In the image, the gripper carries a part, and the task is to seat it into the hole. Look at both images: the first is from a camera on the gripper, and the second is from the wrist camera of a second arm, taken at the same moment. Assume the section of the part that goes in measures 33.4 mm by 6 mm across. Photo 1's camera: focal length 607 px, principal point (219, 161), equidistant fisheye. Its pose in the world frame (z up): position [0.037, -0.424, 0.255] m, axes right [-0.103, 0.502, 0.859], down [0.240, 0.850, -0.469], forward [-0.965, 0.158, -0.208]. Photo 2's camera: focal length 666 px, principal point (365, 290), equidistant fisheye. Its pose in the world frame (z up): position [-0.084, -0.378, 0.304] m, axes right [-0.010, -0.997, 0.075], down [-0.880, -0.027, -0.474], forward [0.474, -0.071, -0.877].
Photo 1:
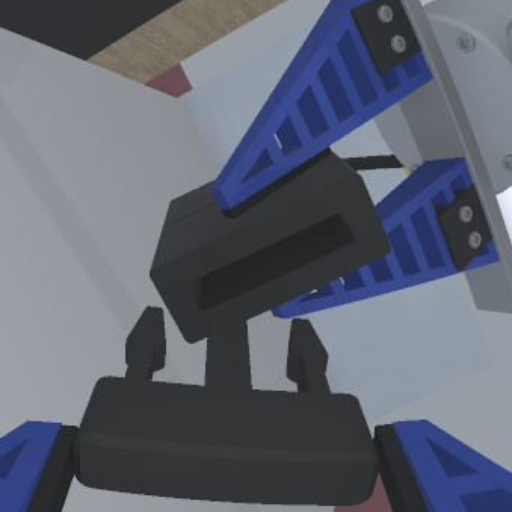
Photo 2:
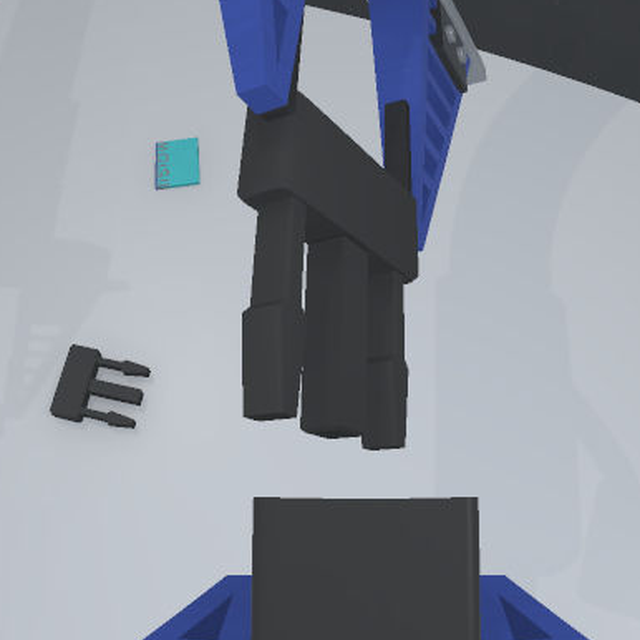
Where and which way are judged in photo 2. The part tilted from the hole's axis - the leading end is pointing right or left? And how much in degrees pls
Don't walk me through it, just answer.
0°
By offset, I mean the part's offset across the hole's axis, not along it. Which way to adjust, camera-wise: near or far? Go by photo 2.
Near.
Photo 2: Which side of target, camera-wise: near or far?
Far.
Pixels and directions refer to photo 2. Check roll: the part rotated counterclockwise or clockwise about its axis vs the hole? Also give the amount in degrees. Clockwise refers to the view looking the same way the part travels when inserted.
clockwise, 31°
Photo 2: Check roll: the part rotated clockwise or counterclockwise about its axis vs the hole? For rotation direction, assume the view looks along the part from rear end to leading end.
clockwise
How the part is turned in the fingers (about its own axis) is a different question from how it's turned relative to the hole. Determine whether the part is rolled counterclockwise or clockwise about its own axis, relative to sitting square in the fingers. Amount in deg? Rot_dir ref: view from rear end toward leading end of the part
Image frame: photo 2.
clockwise, 5°
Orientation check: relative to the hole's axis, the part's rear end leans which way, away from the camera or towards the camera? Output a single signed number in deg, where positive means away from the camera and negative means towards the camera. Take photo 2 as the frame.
1
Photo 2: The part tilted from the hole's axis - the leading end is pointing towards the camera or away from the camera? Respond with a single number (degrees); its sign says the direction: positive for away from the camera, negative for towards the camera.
-1
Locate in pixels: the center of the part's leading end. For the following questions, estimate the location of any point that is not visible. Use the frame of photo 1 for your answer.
(226, 328)
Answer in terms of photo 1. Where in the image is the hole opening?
(271, 262)
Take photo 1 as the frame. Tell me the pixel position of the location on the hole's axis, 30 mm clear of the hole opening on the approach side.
(289, 331)
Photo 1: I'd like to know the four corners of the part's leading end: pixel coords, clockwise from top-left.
(145, 305), (310, 319), (305, 348), (143, 335)
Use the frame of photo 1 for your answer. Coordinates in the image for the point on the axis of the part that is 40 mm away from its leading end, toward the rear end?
(226, 465)
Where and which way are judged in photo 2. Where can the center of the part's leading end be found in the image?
(333, 434)
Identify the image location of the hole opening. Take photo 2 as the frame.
(365, 509)
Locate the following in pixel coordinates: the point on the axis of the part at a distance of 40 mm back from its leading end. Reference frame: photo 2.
(340, 170)
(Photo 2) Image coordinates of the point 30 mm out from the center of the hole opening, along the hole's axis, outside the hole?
(365, 258)
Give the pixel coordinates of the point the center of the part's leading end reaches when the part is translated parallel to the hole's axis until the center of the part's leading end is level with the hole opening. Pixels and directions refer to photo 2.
(332, 512)
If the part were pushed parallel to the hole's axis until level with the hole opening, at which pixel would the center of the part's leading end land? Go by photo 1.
(225, 305)
